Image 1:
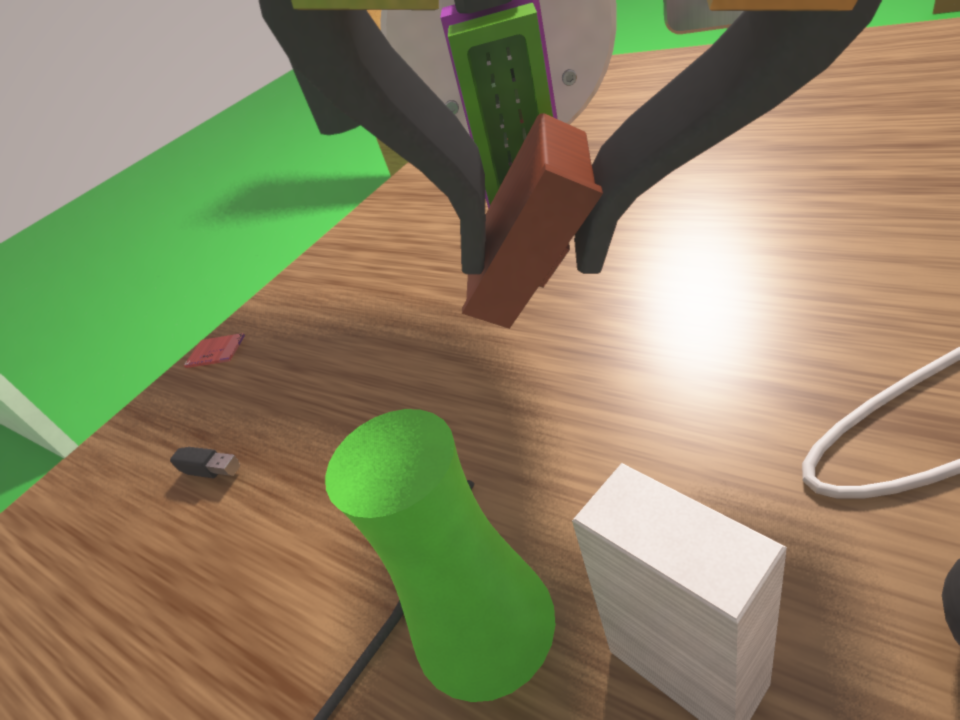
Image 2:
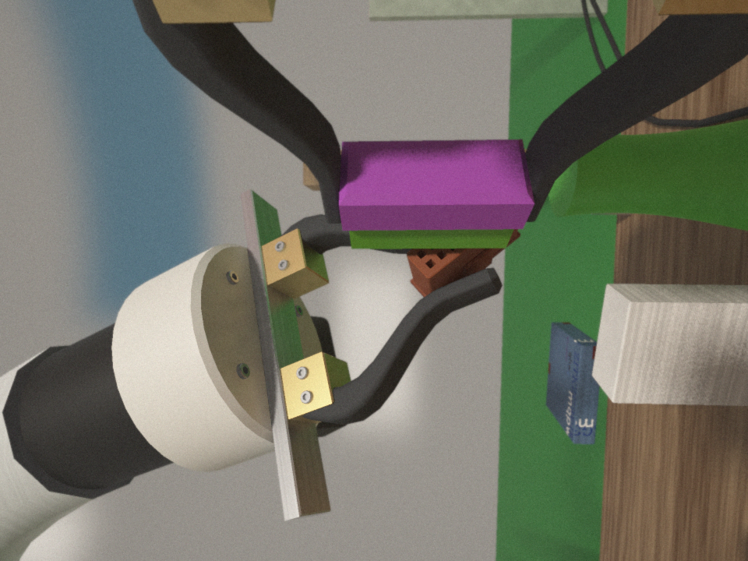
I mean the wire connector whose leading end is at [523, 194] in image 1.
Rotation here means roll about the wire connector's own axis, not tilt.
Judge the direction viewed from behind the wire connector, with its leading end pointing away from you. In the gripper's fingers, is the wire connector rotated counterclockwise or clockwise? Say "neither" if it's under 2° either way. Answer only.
Clockwise
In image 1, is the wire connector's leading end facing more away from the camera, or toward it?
Away
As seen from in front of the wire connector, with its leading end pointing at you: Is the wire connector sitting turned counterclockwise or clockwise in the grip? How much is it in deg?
23.0° counterclockwise
